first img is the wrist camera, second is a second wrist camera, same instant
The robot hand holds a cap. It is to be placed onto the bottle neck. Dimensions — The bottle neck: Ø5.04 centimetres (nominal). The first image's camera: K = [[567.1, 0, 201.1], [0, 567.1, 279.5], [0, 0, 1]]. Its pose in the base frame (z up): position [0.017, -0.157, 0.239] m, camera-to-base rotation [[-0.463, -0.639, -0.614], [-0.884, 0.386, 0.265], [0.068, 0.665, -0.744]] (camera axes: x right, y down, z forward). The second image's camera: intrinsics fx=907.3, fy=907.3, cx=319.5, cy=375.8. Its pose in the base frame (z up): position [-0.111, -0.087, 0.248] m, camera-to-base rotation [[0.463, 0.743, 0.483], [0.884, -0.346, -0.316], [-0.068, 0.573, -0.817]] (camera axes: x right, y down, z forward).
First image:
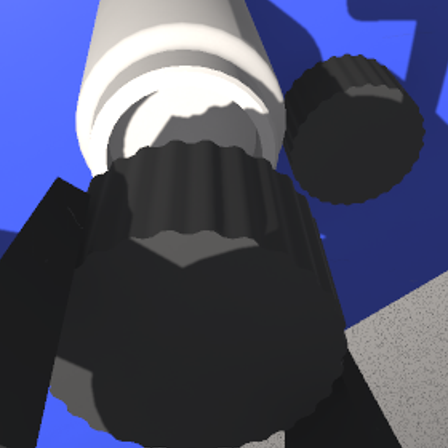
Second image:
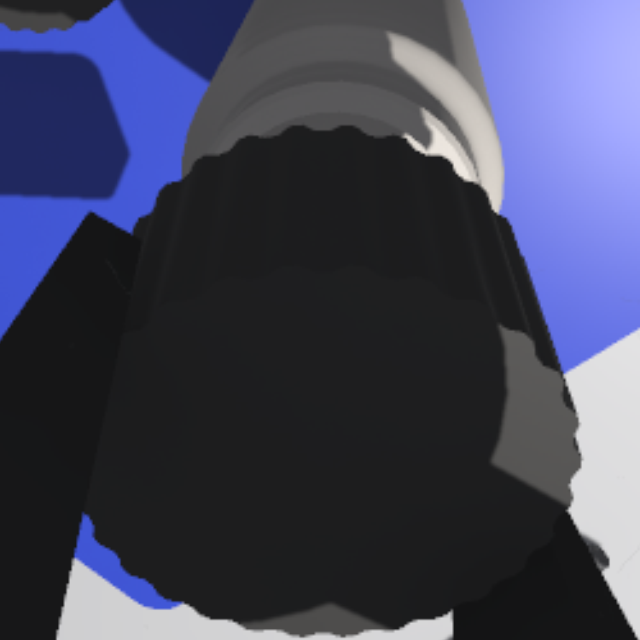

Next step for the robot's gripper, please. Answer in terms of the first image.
Tilt the cap's tail end 4° to the right and 4° further from the camera, pivoting on its leading end. Move the cap 3.7 mm nearer to the camera. Then guide it straight on.
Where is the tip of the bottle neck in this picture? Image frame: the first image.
(184, 161)
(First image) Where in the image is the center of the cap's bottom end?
(192, 256)
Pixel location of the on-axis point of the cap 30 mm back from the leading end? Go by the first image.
(190, 354)
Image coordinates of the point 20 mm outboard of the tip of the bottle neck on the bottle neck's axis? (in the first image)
(188, 204)
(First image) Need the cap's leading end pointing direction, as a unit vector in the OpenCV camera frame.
[0.00, -0.62, 0.78]
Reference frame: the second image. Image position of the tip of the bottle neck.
(336, 230)
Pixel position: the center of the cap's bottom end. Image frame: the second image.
(322, 319)
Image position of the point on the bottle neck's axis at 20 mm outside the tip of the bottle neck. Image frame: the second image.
(329, 288)
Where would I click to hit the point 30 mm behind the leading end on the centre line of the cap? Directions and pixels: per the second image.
(323, 473)
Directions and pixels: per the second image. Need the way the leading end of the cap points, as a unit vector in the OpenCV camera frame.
[0.00, -0.62, 0.78]
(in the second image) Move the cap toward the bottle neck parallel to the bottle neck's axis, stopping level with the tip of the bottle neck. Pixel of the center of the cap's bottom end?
(336, 210)
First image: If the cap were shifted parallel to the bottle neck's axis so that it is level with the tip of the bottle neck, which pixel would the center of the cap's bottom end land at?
(185, 174)
